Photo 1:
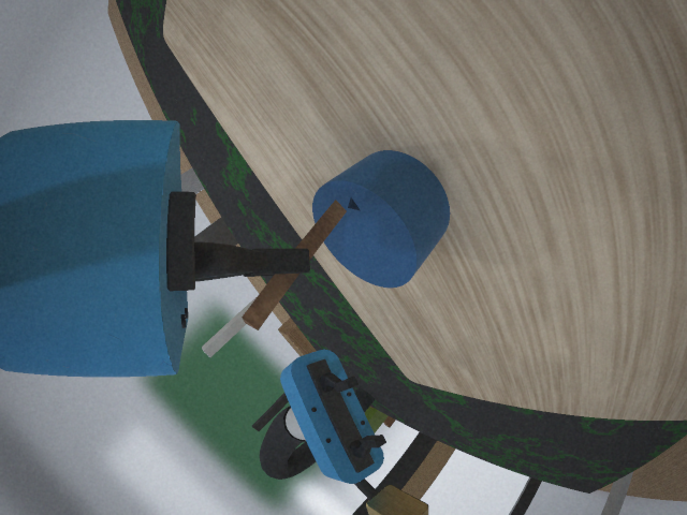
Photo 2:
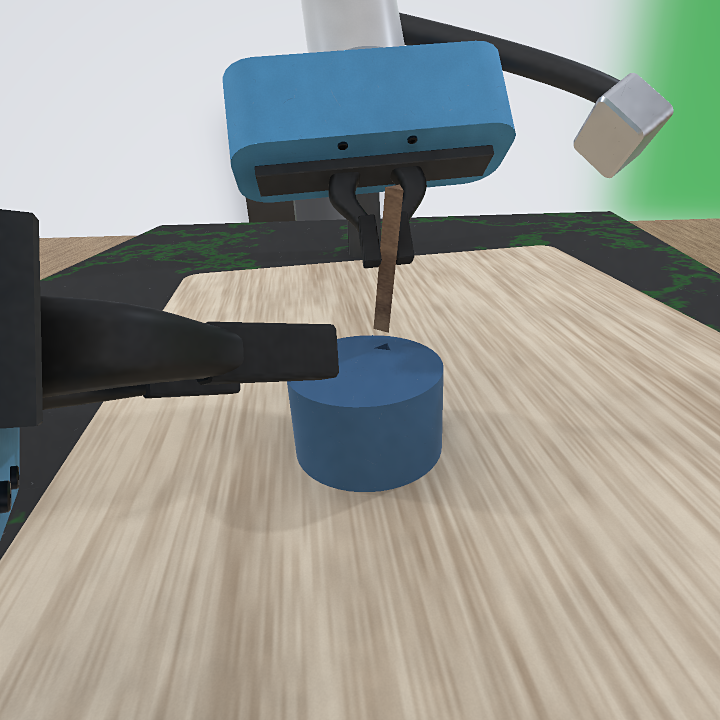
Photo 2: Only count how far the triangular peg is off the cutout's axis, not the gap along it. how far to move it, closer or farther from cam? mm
closer, 4.3 mm
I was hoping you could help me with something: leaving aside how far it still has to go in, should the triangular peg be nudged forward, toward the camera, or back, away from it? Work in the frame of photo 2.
forward
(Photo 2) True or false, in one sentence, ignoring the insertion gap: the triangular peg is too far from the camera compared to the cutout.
True, it is too far from the camera.
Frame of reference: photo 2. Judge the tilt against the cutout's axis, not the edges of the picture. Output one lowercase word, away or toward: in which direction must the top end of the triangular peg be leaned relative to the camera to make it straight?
away
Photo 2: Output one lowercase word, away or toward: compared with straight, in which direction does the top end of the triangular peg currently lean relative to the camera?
toward
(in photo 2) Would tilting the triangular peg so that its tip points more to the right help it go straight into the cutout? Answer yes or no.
yes
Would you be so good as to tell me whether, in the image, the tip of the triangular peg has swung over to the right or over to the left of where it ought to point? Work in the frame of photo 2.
It has swung 6° over to the left.
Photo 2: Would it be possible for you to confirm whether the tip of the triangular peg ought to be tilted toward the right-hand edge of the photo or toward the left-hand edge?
It ought to be tilted toward the right-hand edge.
